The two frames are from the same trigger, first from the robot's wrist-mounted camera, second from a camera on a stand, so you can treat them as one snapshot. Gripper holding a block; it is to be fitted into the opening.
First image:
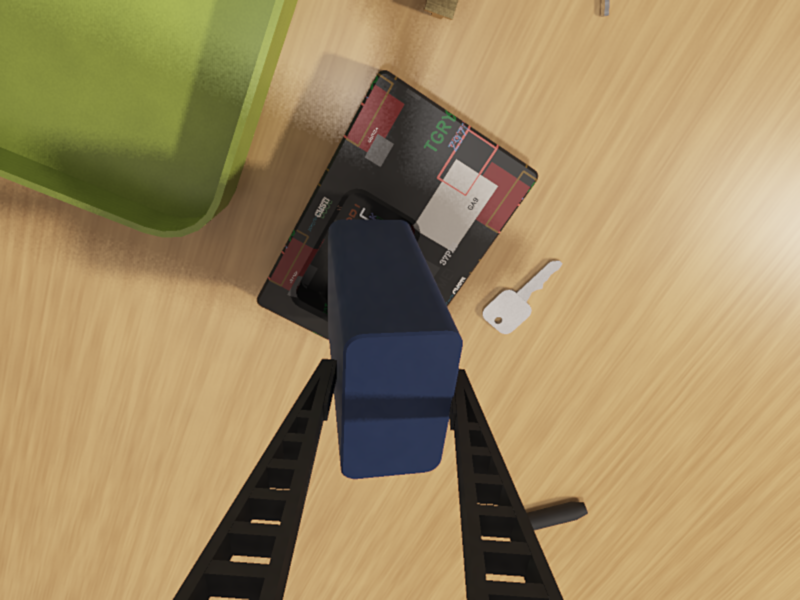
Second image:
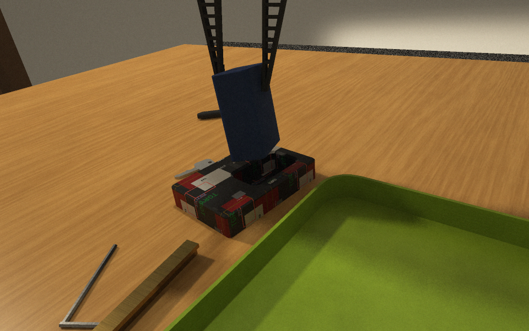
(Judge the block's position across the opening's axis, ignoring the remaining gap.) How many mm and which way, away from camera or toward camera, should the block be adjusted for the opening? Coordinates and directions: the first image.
1.4 mm toward the camera.
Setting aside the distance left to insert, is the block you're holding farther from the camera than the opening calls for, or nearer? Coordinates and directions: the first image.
Farther
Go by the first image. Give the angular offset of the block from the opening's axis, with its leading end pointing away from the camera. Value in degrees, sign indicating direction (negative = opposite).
-7
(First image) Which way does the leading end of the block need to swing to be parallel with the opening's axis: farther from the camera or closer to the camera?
Farther
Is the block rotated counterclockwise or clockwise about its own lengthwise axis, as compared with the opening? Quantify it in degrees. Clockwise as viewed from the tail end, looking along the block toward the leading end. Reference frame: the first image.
28° counterclockwise
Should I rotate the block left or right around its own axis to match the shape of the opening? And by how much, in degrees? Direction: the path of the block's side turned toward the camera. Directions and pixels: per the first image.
28° right
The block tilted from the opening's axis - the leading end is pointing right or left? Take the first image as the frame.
Left
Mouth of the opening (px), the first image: (353, 264)
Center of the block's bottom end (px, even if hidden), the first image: (367, 282)
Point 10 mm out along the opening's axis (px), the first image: (352, 273)
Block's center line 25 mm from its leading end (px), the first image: (376, 319)
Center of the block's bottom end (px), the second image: (257, 150)
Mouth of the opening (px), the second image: (264, 166)
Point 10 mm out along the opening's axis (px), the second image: (263, 156)
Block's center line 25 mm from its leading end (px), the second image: (251, 121)
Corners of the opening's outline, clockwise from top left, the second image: (230, 174), (272, 150), (297, 159), (255, 185)
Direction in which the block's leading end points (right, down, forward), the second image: [0.19, 0.93, 0.32]
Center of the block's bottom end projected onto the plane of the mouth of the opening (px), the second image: (258, 165)
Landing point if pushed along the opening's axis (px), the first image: (368, 269)
